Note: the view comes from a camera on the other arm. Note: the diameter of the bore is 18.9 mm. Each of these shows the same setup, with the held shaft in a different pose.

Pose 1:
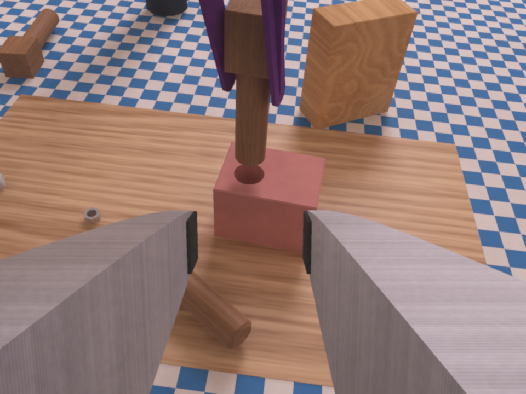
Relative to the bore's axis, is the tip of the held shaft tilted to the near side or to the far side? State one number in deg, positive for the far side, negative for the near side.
0
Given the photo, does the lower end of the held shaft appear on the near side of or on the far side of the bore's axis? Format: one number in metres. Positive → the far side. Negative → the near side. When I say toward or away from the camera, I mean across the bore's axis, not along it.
0.0000
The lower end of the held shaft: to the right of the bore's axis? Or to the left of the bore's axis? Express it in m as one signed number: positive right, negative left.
0.0000

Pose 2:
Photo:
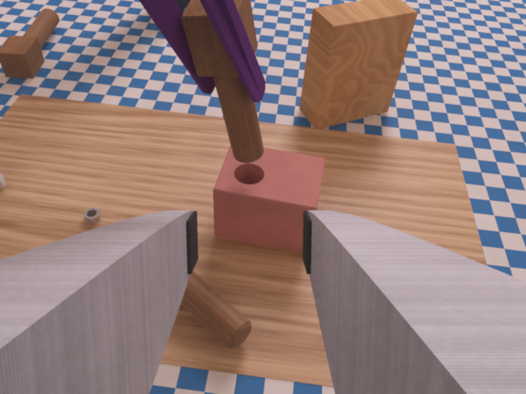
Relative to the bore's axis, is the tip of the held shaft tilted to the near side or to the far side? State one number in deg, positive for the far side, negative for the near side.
+4
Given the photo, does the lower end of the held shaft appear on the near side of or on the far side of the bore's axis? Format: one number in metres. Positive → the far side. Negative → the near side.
-0.0016
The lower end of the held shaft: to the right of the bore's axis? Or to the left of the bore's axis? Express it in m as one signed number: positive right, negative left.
-0.0007

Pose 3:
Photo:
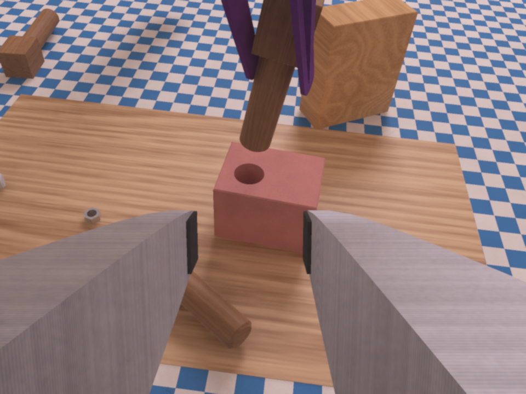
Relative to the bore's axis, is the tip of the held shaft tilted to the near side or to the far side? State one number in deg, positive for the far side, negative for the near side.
+3
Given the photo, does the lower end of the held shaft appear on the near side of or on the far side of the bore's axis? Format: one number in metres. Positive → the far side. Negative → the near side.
-0.0010
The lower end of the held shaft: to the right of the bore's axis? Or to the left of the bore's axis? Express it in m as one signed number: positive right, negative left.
+0.0022

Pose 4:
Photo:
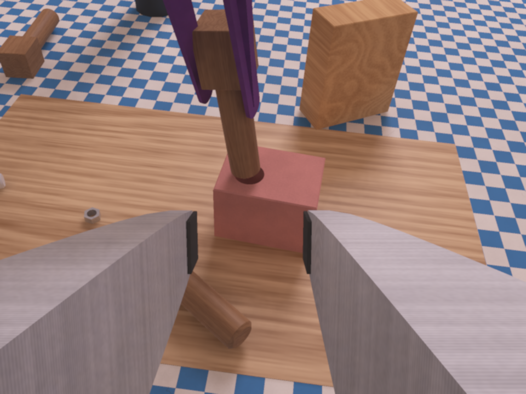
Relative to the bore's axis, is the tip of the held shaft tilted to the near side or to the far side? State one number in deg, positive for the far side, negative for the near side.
-3
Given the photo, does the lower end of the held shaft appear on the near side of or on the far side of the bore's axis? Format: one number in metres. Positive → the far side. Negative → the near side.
-0.0010
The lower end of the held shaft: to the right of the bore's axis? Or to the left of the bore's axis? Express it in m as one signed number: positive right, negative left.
-0.0021

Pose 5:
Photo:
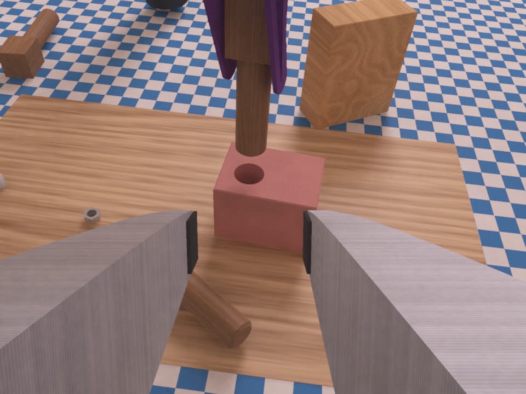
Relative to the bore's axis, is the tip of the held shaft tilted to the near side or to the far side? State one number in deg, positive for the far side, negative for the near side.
0
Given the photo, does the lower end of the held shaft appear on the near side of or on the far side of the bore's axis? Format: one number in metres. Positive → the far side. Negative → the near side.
+0.0001
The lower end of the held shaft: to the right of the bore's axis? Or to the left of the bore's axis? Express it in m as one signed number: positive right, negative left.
+0.0002

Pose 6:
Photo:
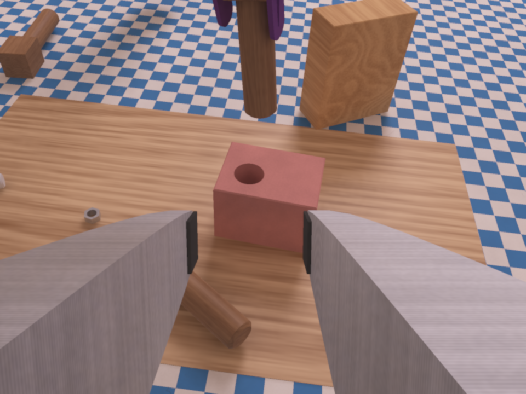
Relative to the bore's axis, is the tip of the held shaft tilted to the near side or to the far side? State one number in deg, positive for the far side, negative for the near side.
-7
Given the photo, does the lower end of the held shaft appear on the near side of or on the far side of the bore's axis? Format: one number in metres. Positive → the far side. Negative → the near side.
+0.0046
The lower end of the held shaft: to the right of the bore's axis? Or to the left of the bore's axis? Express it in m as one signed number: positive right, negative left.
+0.0048

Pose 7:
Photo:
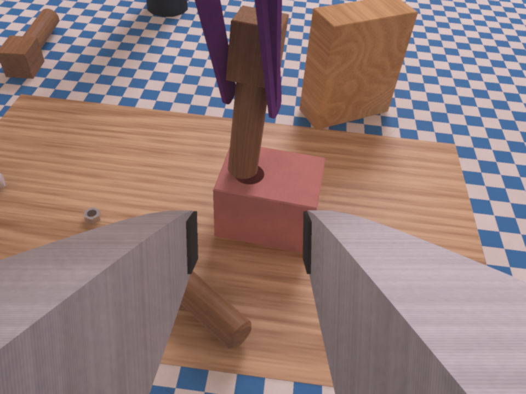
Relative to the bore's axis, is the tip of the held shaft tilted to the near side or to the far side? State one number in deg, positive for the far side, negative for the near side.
-7
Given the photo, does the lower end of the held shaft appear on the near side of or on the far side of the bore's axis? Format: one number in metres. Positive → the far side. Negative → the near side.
-0.0003
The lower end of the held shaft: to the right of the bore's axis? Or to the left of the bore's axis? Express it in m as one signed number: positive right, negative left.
-0.0044

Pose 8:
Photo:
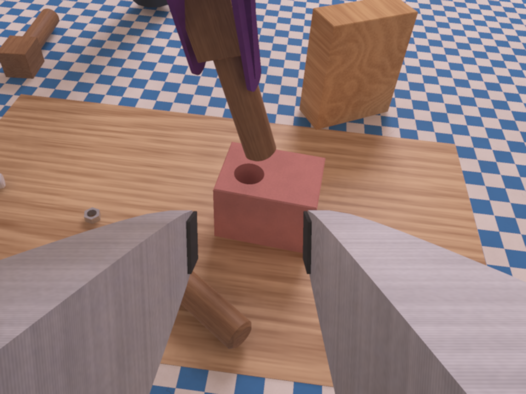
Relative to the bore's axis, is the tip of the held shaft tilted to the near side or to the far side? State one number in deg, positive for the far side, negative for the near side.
-7
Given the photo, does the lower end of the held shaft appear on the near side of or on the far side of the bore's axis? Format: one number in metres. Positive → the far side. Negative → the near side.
-0.0082
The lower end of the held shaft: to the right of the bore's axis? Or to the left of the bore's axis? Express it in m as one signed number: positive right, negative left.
+0.0067
